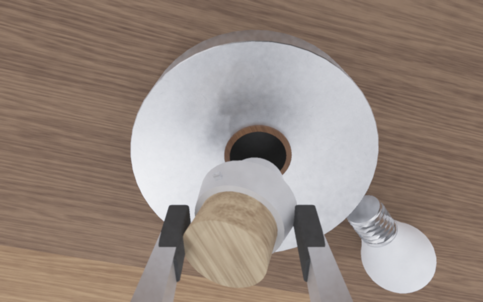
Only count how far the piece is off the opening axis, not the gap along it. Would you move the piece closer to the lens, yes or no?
Yes

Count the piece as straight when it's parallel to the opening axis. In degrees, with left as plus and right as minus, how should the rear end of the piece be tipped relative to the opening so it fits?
-17°

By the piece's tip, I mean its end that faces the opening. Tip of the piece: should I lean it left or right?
Left.
